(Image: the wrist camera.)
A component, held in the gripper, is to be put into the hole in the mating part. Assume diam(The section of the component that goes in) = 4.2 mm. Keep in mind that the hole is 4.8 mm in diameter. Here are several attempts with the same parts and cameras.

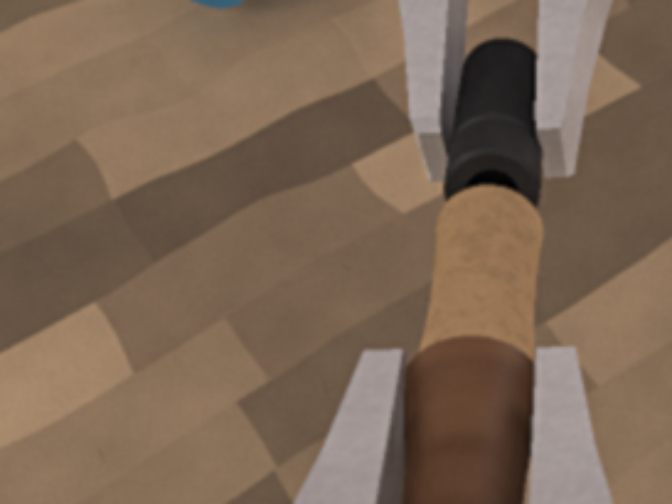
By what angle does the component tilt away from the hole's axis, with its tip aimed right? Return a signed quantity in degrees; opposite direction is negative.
0

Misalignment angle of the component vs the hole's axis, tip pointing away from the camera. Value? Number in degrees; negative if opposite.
0
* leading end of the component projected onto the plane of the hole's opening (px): (493, 191)
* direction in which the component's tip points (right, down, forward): [-0.02, -0.57, 0.82]

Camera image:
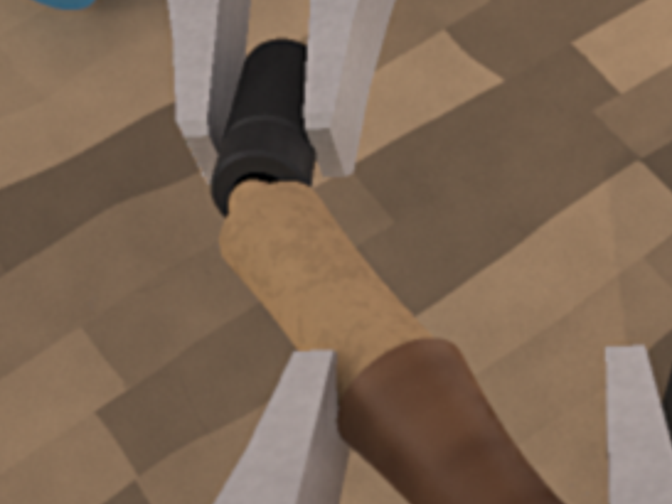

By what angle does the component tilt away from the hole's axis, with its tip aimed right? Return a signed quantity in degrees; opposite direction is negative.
-32
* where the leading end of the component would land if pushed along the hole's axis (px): (257, 155)
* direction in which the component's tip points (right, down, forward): [-0.58, -0.58, 0.56]

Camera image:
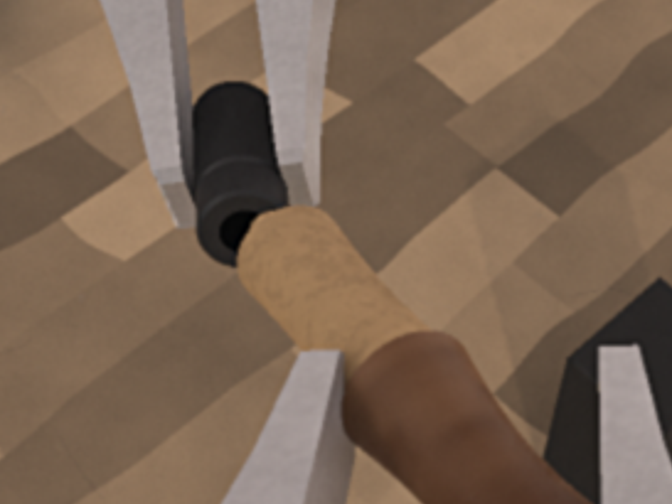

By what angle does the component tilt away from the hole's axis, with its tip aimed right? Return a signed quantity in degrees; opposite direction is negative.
-19
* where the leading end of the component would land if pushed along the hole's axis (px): (262, 178)
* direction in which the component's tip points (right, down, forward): [-0.56, -0.48, 0.68]

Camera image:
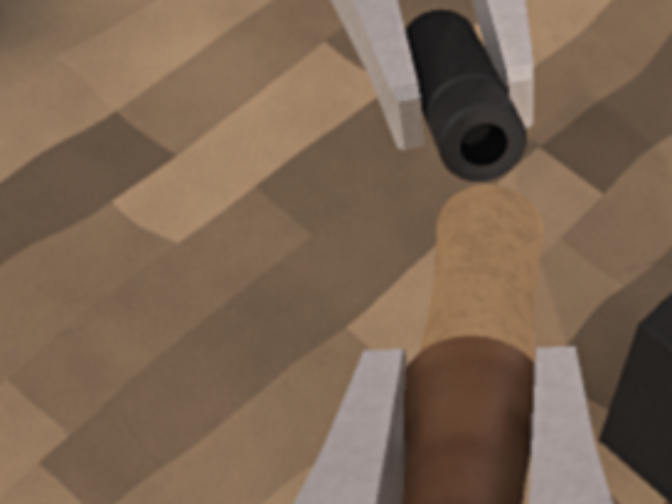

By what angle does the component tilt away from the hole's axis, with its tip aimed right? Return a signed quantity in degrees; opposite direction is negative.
+15
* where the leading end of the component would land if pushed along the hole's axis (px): (465, 136)
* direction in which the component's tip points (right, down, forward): [-0.02, -0.58, 0.82]

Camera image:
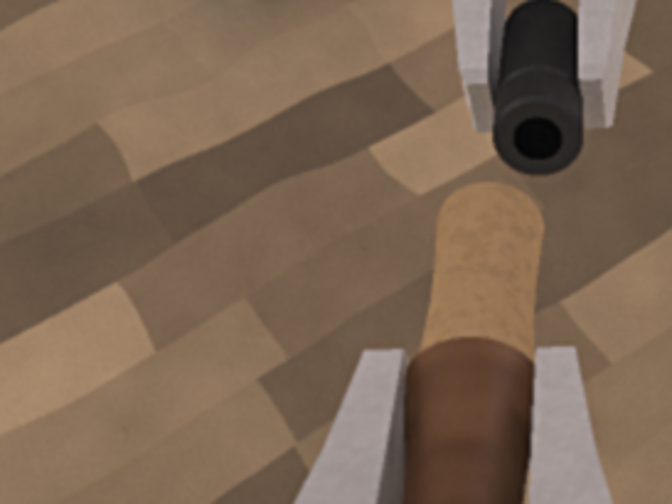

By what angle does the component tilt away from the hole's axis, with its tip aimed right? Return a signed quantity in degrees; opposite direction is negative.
0

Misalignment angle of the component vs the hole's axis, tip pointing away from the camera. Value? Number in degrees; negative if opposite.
-1
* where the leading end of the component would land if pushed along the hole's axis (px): (499, 138)
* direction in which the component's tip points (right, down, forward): [-0.02, -0.59, 0.81]

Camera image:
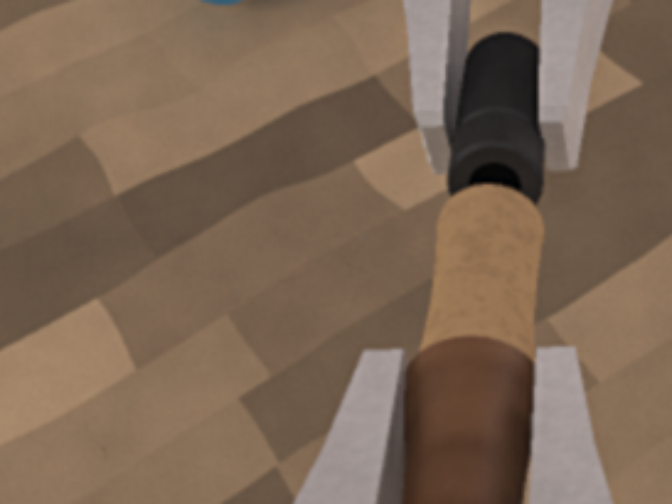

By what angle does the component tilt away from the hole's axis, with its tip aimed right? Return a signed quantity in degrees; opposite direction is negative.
0

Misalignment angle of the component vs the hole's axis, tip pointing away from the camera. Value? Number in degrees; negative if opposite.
0
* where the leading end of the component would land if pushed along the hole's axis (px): (495, 185)
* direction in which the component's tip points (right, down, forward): [-0.02, -0.58, 0.82]

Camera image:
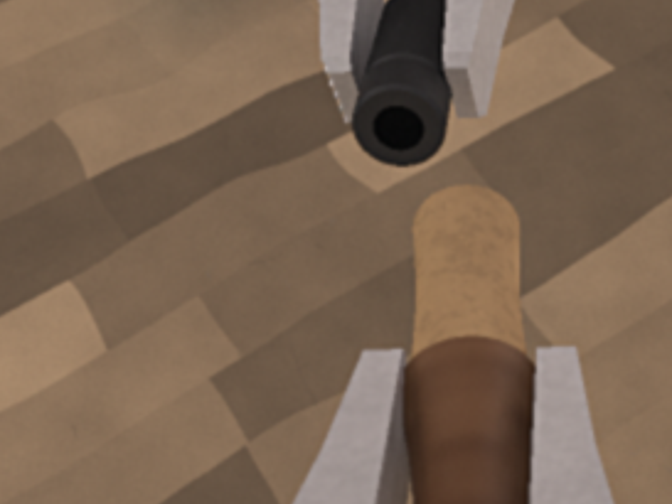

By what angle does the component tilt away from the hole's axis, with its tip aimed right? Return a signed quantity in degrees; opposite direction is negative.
-5
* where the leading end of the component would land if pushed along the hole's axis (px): (471, 155)
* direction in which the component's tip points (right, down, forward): [-0.10, -0.58, 0.81]

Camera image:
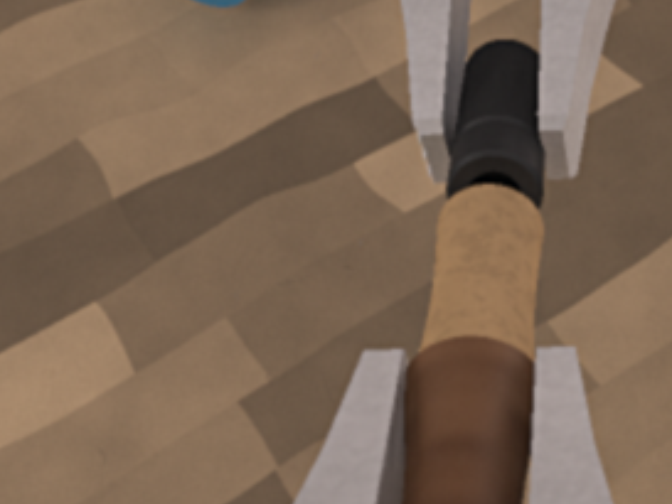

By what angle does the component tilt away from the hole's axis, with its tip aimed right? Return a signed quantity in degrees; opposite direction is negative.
0

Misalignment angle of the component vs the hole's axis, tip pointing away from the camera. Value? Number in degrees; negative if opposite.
0
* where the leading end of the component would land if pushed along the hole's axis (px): (494, 192)
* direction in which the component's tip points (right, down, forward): [-0.02, -0.58, 0.82]
